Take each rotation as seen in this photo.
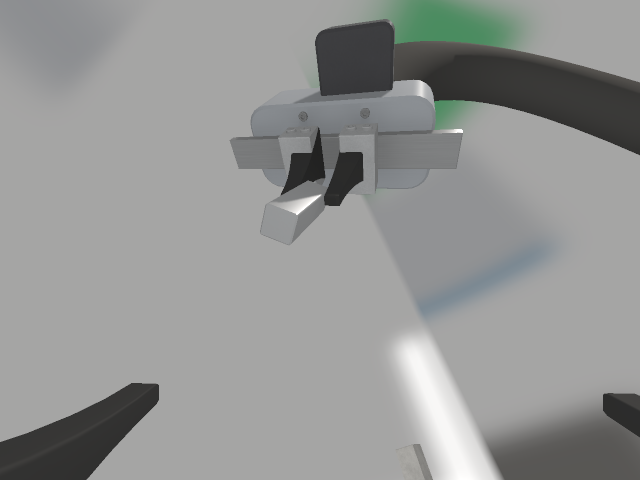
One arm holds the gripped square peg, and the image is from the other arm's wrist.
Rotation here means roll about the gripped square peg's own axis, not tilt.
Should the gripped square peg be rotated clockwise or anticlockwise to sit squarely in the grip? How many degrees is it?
19° anticlockwise
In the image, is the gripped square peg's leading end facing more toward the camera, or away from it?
Toward
